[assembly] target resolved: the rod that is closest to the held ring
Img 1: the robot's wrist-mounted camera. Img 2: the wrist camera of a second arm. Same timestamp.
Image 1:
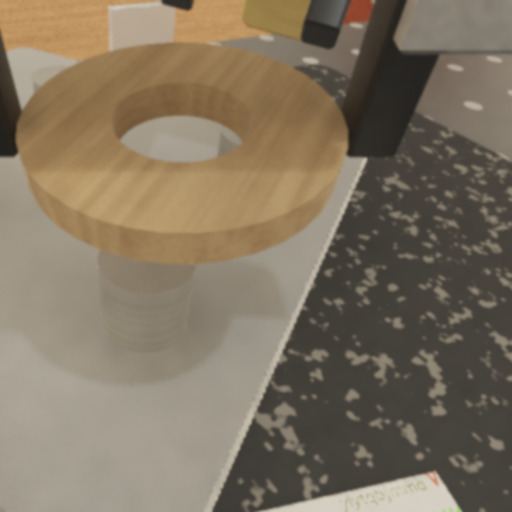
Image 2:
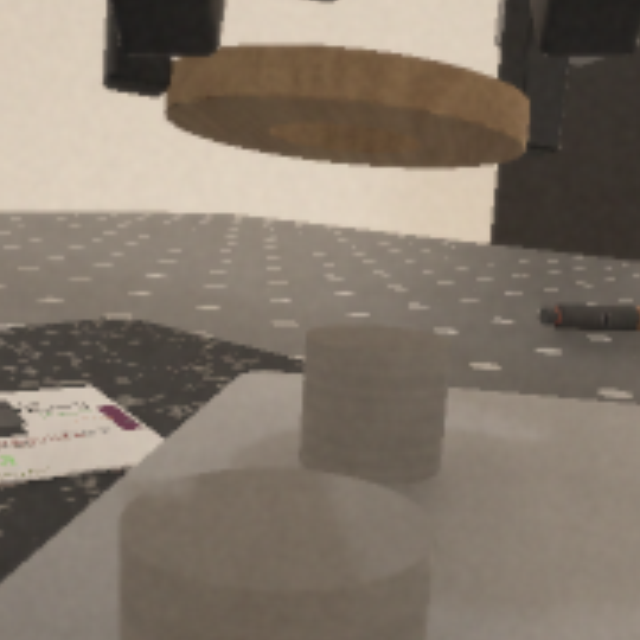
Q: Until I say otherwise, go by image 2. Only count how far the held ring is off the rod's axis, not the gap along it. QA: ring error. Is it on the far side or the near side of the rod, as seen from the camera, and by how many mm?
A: Far side, 4 mm
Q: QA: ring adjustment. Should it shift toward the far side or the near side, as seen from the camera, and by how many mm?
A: Near side, 4 mm
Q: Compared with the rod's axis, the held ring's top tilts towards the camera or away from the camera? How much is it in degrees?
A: away, 8 deg
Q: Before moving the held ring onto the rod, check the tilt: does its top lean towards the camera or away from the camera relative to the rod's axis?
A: away
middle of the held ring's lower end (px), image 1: [180, 152]
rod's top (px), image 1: [146, 259]
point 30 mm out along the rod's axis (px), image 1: [151, 146]
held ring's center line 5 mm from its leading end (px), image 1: [181, 128]
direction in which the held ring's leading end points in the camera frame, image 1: [0.00, 0.56, 0.83]
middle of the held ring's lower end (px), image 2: [346, 138]
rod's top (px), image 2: [378, 337]
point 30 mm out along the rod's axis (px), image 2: [391, 158]
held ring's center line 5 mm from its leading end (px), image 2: [348, 108]
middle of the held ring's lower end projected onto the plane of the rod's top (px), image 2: [334, 330]
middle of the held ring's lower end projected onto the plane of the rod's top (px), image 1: [169, 278]
